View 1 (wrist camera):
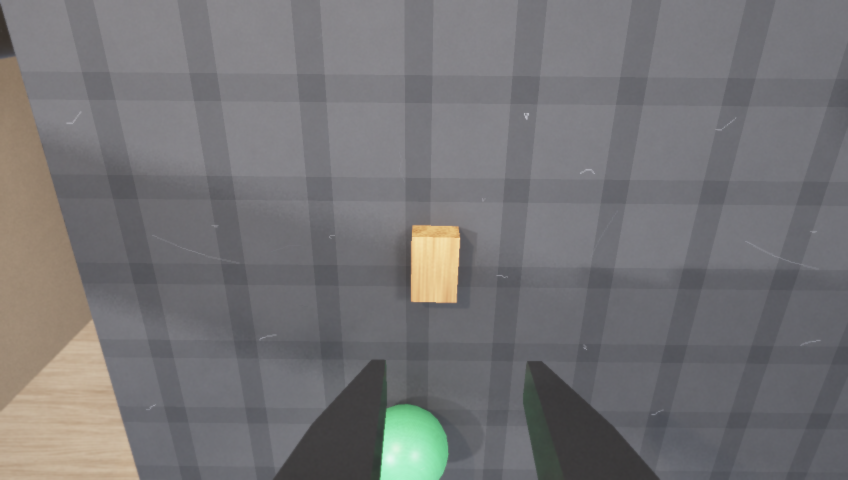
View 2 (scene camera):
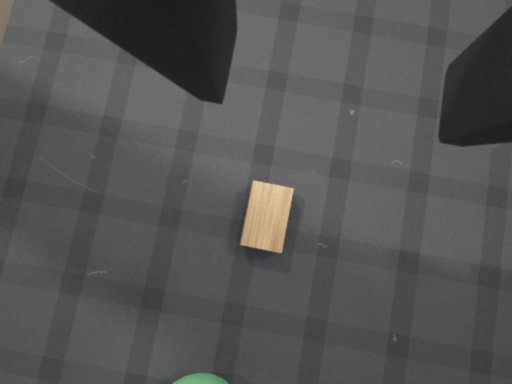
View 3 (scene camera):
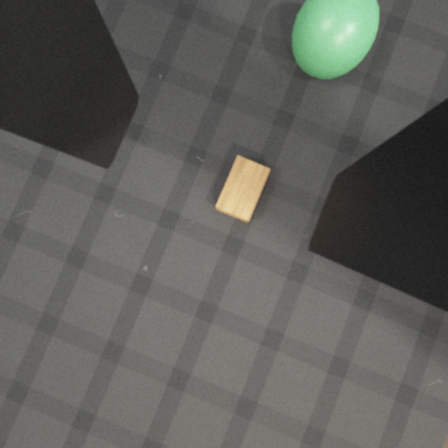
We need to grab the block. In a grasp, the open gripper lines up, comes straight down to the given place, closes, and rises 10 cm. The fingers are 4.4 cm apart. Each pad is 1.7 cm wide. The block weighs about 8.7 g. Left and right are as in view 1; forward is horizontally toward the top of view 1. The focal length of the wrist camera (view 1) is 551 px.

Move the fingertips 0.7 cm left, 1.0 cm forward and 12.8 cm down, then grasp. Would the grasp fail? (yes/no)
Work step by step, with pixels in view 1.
Open fingertips: (388, 202) and (472, 203)
Their height above the table: 0.6 cm
Way in: clear.
Between the pads: nothing. They close 0.7 cm to the side of it.
Answer: yes

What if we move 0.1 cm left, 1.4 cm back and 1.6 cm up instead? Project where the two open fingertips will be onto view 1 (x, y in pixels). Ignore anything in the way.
(382, 451) and (526, 452)

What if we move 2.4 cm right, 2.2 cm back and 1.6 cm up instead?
(462, 470) and (604, 471)

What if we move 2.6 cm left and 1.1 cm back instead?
(307, 406) and (441, 407)
